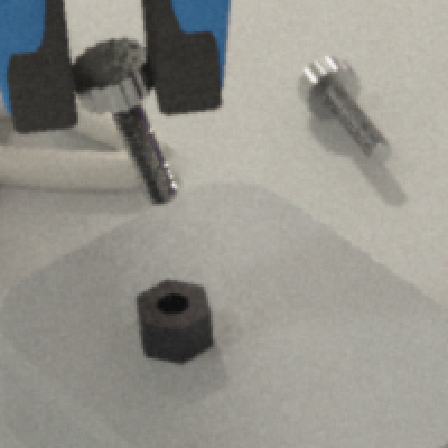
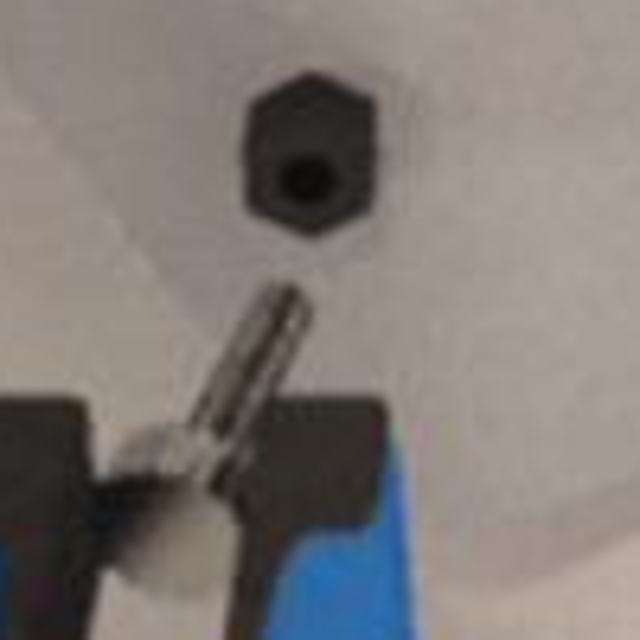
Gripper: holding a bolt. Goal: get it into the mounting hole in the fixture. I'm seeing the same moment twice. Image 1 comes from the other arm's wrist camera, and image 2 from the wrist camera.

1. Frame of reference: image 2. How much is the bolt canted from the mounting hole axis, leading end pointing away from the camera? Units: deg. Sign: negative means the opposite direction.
-2
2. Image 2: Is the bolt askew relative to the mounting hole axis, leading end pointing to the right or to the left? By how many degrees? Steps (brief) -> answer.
Leading end at (287, 302)
20 mm back along its center line: (172, 522)
If it were straight, that would be at (255, 529)
The difference has a component of 83.4 px to the left
At about 18.0 px/mm, that's 83.4 / 18.0 = 4.6 mm
Its back end leans asin(4.6 / 20) = 13° that way, so its leading end points to the right
Answer: Right, 13°
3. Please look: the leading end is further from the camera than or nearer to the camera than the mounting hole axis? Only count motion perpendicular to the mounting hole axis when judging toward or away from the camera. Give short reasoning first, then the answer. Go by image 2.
Image 2: leading end at (287, 302), mounting hole at (307, 180)
Image 1: leading end at (162, 196), mounting hole at (173, 304)
Let g be the gap along the axis, d the offset away from image 2's camera, and s the offset to the right in image 2
s ≈ -0.2 mm
In image 2 it looks 7.6 mm out along the axis: 0.58 g + 0.81 d = 7.6
In image 1 it looks 13.4 mm out along the axis: 0.76 g - 0.65 d - 0.05 s = 13.4
Solving: g = 15.9 mm, d = -2.0 mm
Answer: Nearer
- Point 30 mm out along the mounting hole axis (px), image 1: (155, 113)
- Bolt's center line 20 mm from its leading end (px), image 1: (110, 71)
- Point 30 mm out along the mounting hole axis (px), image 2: (265, 483)
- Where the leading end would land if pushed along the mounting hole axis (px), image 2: (308, 155)
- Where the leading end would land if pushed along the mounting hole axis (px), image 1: (171, 293)
